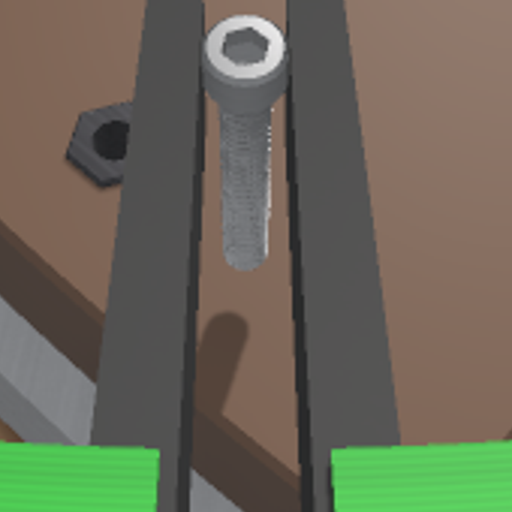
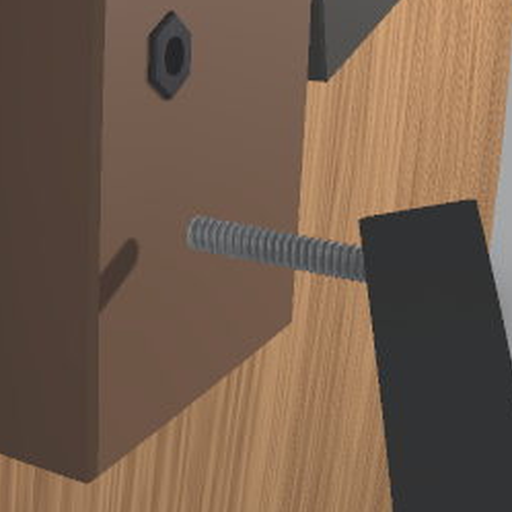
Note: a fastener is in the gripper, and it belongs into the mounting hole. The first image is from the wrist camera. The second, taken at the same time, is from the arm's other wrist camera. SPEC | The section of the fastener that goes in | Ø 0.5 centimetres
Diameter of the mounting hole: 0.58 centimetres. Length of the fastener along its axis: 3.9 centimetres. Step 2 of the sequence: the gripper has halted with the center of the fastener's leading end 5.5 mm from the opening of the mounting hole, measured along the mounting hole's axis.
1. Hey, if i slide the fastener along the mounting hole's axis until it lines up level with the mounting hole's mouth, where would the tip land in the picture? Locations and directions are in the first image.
(246, 274)
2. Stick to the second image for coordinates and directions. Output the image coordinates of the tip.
(193, 232)
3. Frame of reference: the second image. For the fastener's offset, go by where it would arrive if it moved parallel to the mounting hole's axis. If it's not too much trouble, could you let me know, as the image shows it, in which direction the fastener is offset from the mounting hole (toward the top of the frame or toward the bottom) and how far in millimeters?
Toward the bottom of the frame, 24.3 mm
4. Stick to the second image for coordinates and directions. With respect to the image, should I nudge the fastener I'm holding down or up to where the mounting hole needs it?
up
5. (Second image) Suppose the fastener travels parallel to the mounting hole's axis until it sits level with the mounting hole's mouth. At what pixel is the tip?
(159, 226)
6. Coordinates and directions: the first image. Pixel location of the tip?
(245, 252)
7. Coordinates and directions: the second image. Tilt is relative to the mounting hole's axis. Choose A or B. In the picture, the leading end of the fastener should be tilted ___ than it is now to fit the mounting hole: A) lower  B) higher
A
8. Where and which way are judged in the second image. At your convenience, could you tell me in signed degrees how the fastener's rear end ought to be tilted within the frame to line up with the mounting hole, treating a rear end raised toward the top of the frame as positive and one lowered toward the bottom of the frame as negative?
+2°
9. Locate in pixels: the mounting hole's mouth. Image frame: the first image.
(115, 140)
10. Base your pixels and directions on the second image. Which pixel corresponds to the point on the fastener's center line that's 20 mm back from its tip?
(328, 257)
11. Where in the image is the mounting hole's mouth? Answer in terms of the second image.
(174, 56)
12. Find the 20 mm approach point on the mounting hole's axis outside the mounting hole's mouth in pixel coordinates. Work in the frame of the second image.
(307, 66)
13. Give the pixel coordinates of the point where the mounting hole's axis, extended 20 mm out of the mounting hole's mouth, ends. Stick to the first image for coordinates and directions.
(98, 43)
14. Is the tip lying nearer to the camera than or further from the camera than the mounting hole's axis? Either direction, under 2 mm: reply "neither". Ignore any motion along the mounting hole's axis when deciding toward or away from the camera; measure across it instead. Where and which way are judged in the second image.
neither
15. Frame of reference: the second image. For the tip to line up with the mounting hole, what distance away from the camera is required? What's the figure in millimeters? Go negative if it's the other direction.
-1.6
